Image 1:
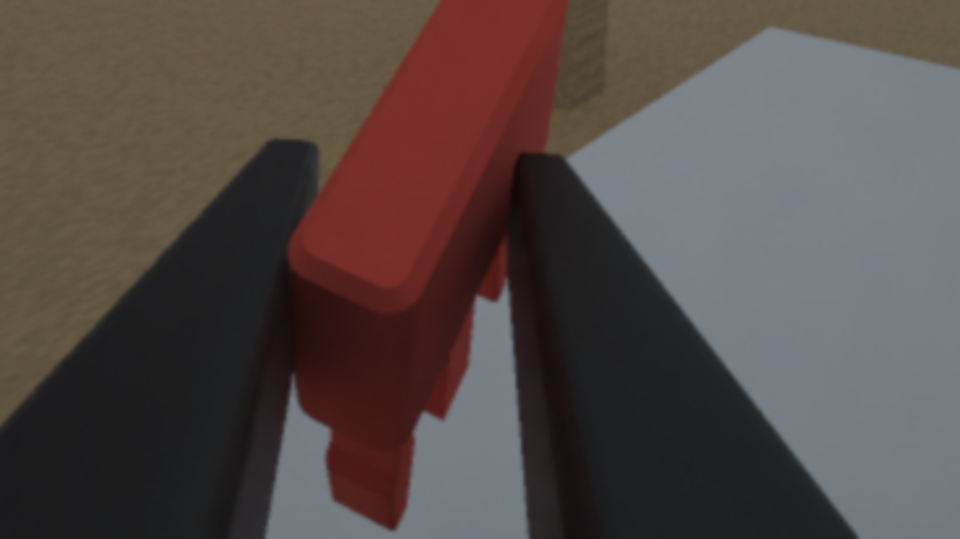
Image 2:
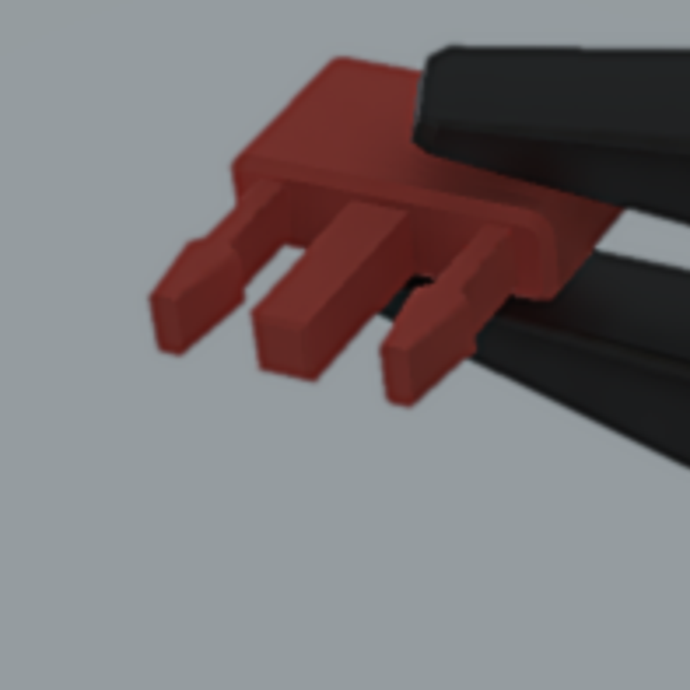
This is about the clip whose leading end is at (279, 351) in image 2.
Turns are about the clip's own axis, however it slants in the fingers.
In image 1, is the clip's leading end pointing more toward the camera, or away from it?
away
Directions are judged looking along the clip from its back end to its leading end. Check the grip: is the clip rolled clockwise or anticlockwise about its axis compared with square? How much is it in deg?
clockwise, 23 deg
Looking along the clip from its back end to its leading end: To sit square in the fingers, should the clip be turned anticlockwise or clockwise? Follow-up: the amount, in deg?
anticlockwise, 23 deg
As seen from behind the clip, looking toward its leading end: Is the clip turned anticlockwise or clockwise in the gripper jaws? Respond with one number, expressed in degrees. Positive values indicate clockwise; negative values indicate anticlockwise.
23
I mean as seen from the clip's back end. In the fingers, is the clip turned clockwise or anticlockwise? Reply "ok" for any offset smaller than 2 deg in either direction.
clockwise
